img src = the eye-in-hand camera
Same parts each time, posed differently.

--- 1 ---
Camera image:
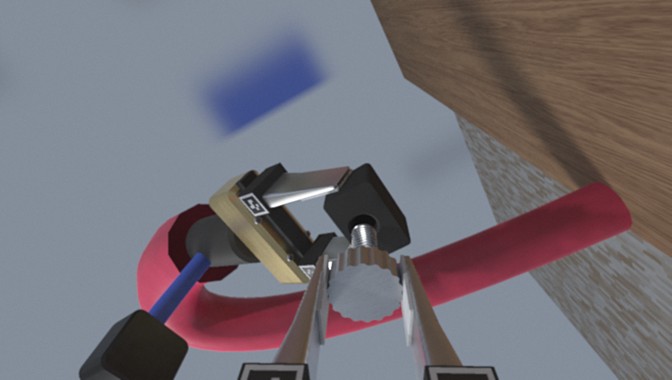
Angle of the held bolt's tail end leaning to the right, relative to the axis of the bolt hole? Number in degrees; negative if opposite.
0

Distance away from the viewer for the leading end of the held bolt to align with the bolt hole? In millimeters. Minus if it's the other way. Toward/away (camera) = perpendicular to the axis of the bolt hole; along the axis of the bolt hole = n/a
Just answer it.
0.0

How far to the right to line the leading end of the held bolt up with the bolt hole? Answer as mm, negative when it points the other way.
0.0

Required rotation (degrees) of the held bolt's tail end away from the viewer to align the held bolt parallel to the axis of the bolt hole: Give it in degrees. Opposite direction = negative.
0

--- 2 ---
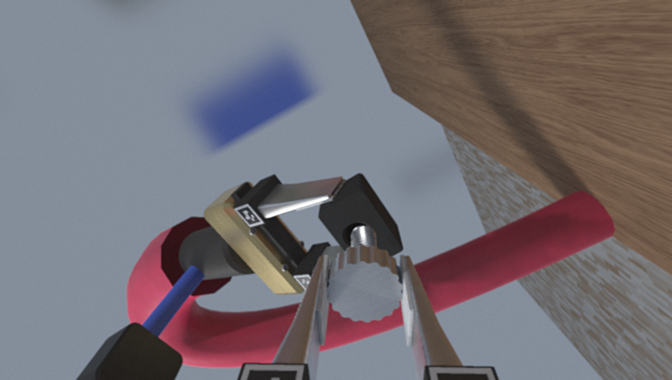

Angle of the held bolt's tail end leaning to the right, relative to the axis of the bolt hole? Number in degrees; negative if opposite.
-2

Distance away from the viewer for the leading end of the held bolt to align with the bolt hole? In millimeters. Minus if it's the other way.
5.1

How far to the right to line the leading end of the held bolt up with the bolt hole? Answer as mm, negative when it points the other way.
-2.8

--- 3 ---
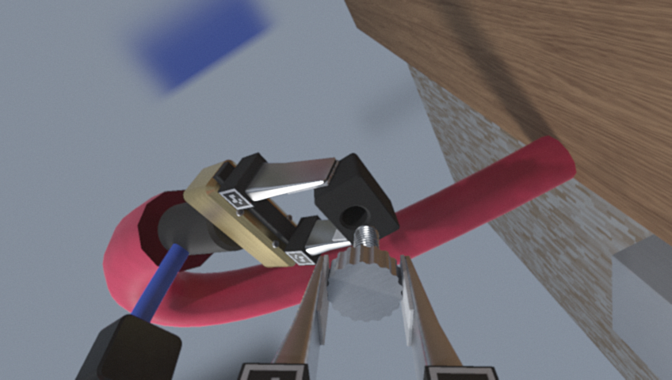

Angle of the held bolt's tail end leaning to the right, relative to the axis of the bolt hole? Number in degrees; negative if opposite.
-9

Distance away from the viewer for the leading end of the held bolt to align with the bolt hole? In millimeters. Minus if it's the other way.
-2.4

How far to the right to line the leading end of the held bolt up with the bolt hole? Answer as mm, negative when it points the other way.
-3.8

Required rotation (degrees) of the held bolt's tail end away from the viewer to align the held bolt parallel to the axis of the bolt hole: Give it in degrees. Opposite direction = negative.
11

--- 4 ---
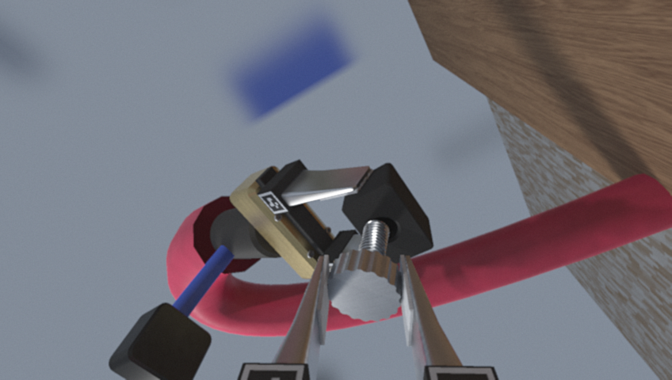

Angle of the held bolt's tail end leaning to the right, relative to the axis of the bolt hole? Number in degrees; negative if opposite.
-6

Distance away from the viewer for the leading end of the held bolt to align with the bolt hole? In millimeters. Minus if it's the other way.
0.9

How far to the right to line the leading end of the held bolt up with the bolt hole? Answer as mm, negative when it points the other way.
3.3

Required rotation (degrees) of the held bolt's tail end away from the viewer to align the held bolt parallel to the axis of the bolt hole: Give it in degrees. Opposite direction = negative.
-4

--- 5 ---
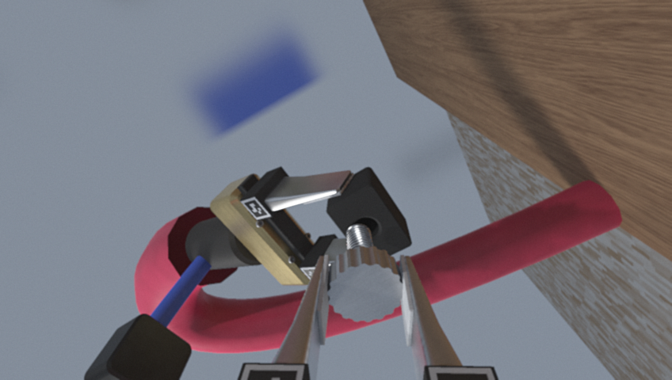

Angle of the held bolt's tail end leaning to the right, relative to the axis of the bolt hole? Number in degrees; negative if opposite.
3

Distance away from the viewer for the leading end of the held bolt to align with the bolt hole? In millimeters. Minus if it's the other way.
3.6

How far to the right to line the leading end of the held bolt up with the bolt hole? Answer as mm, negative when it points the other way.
3.8

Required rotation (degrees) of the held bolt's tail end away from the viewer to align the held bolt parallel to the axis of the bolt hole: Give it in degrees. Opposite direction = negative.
0

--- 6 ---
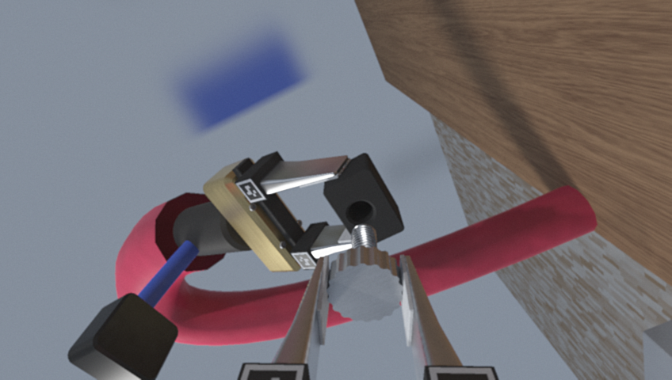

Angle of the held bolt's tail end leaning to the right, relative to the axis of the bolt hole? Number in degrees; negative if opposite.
-3

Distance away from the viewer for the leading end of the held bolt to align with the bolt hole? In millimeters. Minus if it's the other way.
-2.0

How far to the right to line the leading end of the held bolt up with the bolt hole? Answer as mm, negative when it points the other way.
-0.5

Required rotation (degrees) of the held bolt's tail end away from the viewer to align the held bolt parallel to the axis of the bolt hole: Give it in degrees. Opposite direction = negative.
0

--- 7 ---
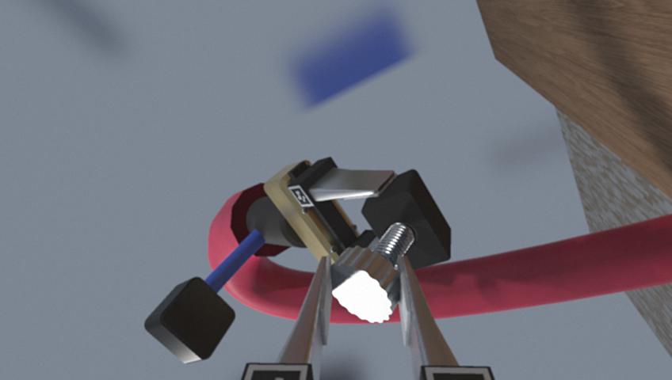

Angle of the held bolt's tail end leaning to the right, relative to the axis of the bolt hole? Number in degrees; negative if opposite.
-17

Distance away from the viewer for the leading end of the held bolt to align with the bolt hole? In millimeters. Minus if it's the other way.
4.7

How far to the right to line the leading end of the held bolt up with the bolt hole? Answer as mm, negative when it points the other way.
-0.2

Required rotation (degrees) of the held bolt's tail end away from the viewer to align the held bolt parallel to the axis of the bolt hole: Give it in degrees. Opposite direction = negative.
-7

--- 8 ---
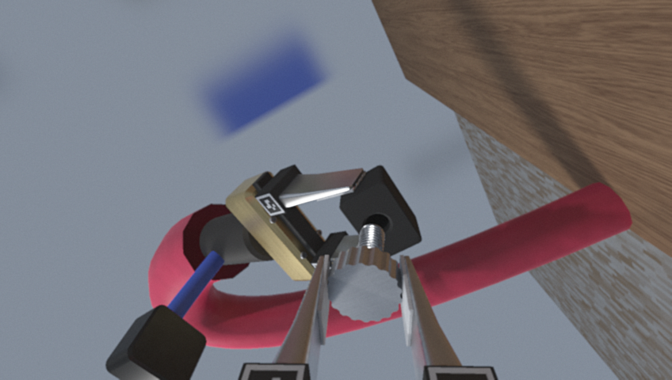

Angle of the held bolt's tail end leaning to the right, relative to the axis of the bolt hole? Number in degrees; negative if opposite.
-7

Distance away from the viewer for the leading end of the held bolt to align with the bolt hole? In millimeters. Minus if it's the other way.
5.0

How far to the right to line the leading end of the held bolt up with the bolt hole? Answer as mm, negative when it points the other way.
2.8
